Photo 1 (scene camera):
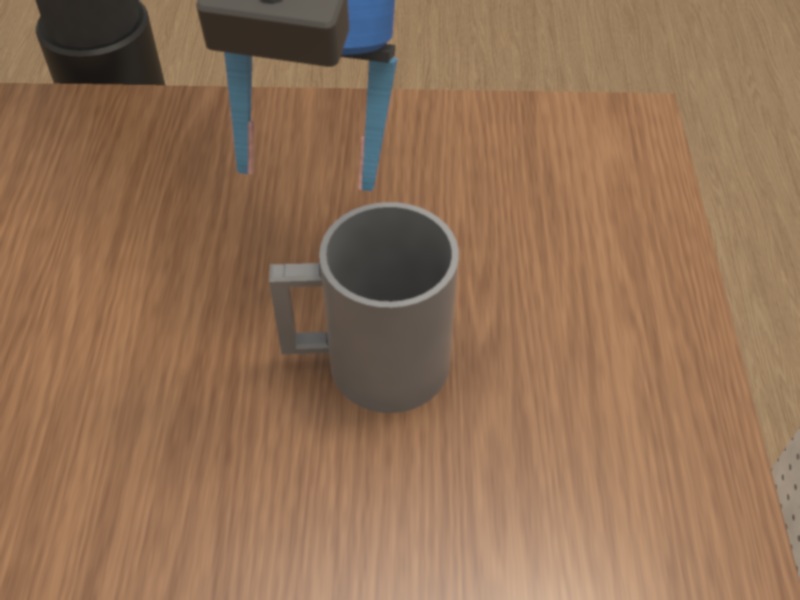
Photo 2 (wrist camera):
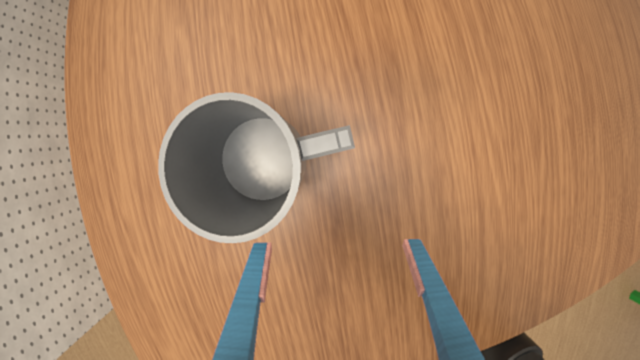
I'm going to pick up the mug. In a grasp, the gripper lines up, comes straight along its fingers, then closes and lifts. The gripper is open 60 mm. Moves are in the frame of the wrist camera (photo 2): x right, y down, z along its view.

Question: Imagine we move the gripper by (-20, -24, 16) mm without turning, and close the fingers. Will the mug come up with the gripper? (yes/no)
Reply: yes

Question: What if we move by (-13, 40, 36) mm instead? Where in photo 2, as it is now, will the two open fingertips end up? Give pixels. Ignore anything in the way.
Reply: (262, 295) and (362, 294)

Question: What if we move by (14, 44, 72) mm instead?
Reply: (309, 281) and (390, 278)

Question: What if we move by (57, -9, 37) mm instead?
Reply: (381, 214) and (471, 210)

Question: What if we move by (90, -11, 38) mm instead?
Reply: (432, 210) and (509, 206)

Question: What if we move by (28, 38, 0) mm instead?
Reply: (332, 320) and (449, 309)

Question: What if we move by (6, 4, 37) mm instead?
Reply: (293, 237) and (395, 234)

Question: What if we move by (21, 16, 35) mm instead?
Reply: (318, 259) and (418, 254)

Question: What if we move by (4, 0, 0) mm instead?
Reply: (281, 245) and (411, 241)
